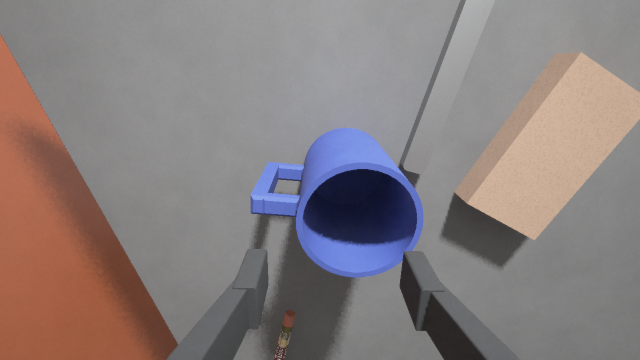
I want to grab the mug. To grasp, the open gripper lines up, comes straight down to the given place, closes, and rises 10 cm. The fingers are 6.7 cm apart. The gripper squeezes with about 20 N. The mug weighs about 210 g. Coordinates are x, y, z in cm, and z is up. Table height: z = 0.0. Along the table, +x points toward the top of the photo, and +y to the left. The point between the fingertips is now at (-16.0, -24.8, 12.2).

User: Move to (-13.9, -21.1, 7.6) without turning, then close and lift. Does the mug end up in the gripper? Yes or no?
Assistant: Yes

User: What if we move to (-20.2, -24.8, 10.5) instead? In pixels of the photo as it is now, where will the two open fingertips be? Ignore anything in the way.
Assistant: (276, 310) and (387, 311)

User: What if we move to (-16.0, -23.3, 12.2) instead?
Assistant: (238, 267) and (371, 269)

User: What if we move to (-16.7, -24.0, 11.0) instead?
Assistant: (258, 265) and (380, 267)

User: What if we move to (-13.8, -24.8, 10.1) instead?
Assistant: (271, 210) and (394, 212)
